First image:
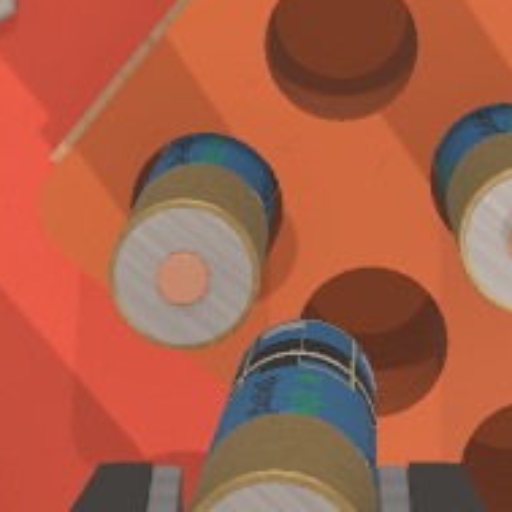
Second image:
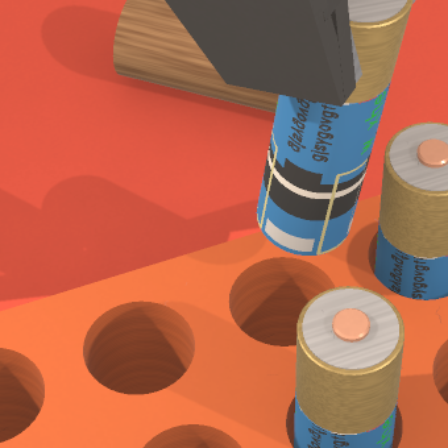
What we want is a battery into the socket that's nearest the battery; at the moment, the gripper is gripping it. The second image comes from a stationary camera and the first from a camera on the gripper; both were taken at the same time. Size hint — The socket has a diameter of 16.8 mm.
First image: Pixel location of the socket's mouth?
(371, 342)
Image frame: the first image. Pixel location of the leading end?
(304, 390)
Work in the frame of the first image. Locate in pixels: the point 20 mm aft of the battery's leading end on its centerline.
(295, 449)
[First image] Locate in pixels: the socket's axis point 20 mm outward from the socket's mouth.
(375, 416)
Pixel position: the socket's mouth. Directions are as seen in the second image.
(283, 300)
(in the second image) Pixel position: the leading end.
(303, 218)
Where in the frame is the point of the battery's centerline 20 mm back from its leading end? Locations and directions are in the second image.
(323, 134)
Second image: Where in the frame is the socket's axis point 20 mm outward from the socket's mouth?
(284, 218)
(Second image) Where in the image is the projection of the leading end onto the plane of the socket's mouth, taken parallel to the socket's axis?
(302, 267)
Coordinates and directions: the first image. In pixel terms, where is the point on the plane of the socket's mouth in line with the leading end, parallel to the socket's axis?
(307, 347)
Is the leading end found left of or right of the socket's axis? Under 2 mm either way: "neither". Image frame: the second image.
right
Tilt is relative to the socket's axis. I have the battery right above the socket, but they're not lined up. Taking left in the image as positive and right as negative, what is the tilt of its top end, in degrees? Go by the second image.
-7°
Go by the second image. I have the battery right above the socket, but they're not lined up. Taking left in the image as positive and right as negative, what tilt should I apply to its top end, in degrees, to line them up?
7°
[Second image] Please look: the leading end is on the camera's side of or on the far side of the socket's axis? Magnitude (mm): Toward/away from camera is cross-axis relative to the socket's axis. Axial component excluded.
6.5 mm to the far side
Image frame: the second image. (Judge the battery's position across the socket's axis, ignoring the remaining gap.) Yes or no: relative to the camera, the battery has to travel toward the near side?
Yes
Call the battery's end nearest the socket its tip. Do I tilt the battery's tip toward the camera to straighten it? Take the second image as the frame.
Yes.
